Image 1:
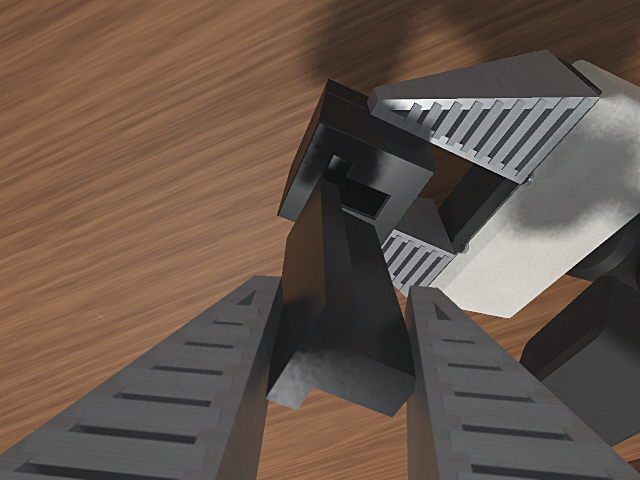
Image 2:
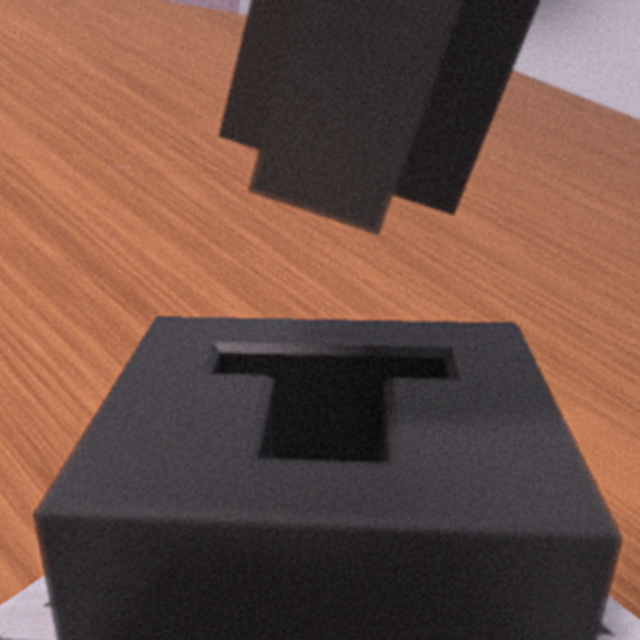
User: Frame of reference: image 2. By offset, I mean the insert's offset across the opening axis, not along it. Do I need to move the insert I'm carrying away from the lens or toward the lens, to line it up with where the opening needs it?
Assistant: I need to move it toward the lens.

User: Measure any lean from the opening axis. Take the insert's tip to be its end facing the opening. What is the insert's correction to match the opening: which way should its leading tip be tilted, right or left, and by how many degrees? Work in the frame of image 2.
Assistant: Right, 17 degrees

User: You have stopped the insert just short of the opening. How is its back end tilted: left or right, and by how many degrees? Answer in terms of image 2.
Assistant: Right, 17°
